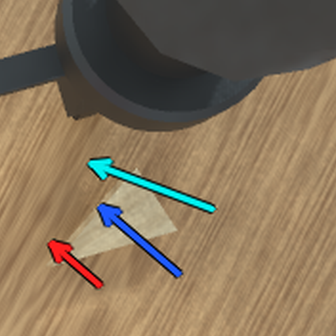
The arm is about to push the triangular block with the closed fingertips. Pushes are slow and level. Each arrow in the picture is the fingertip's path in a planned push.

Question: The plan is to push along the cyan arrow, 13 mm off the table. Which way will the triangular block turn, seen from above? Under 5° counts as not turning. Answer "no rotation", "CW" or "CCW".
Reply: CCW
